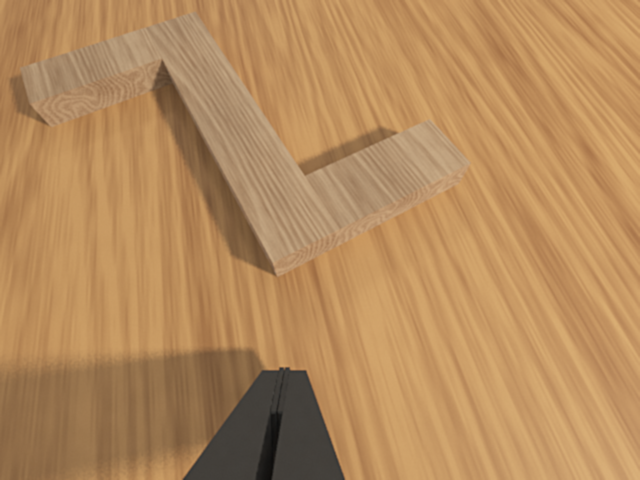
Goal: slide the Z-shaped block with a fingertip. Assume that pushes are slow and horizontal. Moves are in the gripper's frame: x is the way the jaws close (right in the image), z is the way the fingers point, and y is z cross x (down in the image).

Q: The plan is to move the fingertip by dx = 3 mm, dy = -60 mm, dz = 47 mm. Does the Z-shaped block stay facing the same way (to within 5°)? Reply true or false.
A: false
